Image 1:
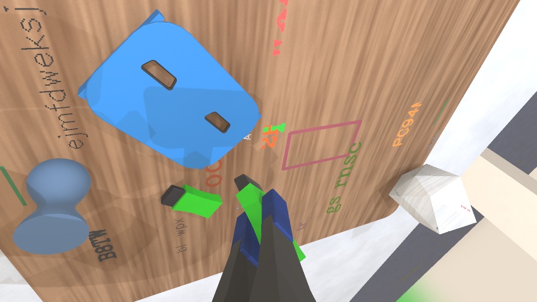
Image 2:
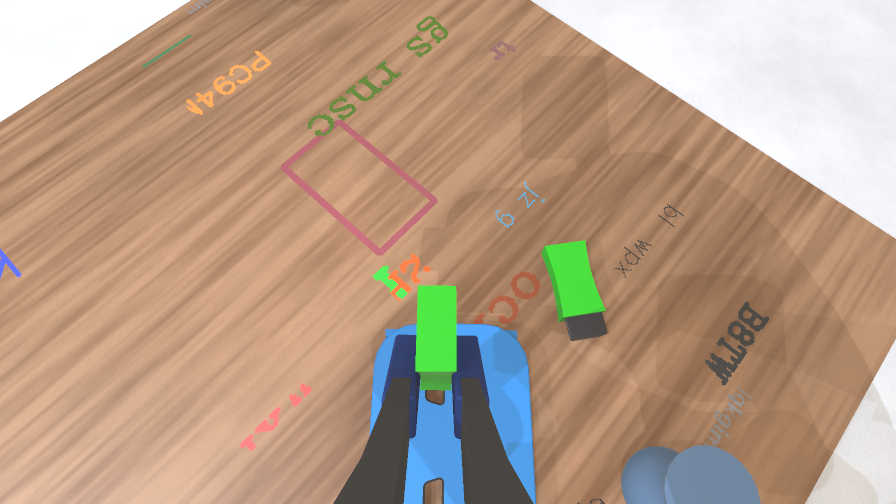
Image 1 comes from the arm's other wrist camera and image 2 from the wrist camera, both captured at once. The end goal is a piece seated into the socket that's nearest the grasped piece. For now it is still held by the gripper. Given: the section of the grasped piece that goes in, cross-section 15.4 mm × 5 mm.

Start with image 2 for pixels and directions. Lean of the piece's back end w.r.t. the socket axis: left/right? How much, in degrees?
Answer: 0°
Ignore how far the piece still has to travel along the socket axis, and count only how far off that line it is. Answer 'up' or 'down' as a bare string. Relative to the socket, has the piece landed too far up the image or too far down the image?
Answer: down
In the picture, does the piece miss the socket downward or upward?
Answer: It misses downward in the picture.
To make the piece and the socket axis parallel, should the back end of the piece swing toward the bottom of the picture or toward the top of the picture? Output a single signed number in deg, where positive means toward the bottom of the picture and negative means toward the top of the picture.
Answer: 0
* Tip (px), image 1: (247, 182)
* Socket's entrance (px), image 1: (218, 122)
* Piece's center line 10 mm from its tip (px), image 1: (255, 198)
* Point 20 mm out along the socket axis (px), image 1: (229, 143)
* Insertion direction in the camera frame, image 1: [-0.40, -0.61, 0.69]
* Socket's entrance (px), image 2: (435, 380)
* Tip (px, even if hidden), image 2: (436, 361)
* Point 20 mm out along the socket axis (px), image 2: (435, 372)
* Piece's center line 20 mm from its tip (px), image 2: (436, 346)
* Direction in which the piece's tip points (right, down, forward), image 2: [-0.02, 0.38, 0.93]
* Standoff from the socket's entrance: 50 mm
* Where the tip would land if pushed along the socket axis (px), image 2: (436, 384)
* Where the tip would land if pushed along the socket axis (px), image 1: (216, 121)
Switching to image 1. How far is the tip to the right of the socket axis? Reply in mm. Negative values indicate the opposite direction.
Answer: -1
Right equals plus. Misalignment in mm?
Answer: -1 mm
